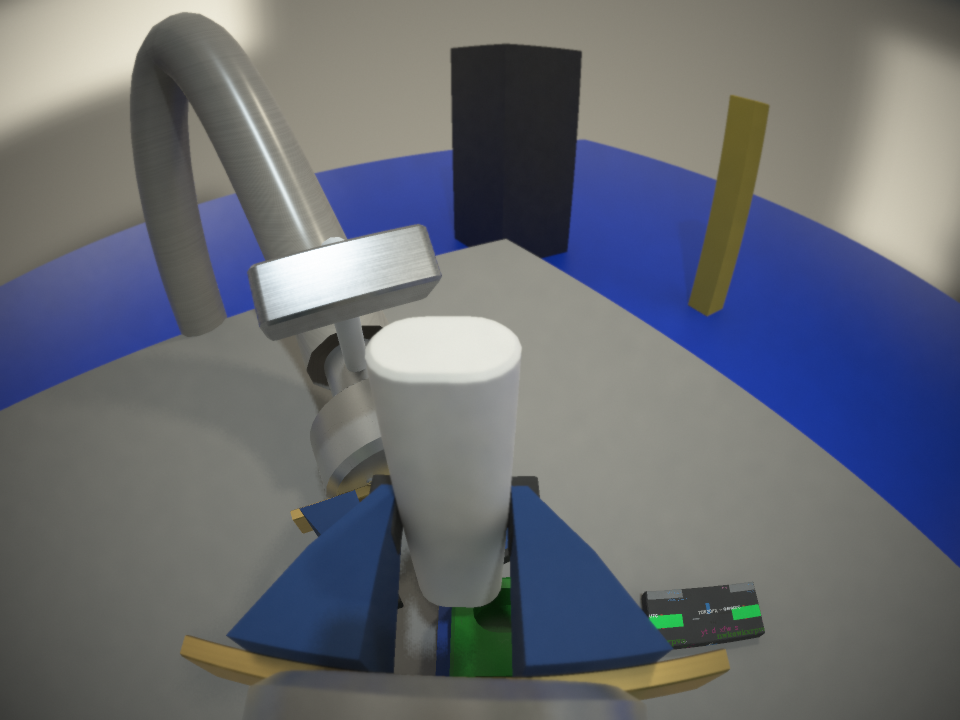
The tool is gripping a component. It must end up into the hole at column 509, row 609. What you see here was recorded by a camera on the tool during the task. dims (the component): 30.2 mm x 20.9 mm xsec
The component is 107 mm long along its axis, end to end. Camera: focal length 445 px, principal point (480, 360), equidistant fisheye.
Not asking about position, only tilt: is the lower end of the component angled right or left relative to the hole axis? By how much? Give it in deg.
0.0°
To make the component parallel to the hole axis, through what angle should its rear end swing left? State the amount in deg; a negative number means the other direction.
0.0
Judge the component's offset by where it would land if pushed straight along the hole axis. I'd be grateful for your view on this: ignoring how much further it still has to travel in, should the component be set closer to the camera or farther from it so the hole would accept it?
farther
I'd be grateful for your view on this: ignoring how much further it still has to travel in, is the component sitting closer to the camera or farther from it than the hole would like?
closer
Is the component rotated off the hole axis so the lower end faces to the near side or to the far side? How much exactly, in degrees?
0.0°
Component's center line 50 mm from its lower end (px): (454, 511)
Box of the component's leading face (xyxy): [423, 561, 497, 605]
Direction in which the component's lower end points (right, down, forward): [0.00, 0.79, 0.61]
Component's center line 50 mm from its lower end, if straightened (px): (454, 511)
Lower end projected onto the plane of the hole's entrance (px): (463, 610)
